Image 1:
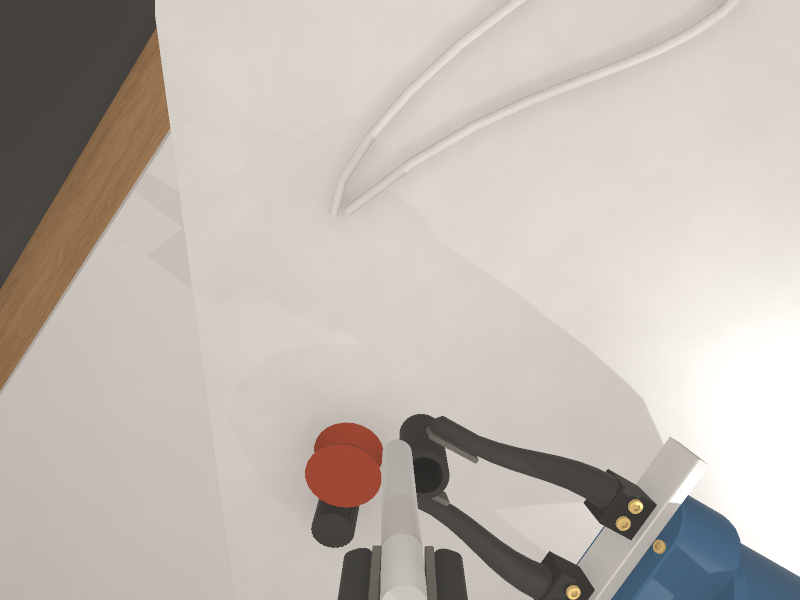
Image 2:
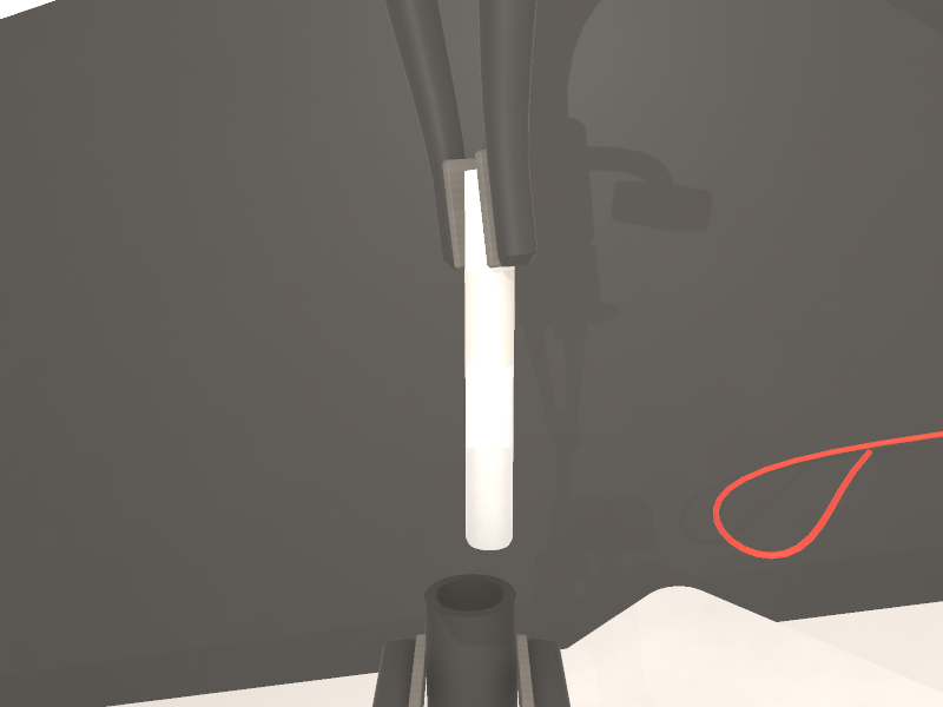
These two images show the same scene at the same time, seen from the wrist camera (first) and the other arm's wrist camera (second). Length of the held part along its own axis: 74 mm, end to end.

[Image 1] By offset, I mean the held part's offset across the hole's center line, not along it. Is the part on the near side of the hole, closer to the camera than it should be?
Yes
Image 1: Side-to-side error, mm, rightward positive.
-8.8 mm
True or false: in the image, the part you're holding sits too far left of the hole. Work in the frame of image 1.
True
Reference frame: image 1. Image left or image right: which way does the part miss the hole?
Image left
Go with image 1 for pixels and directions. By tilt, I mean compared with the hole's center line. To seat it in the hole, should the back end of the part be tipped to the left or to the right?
left
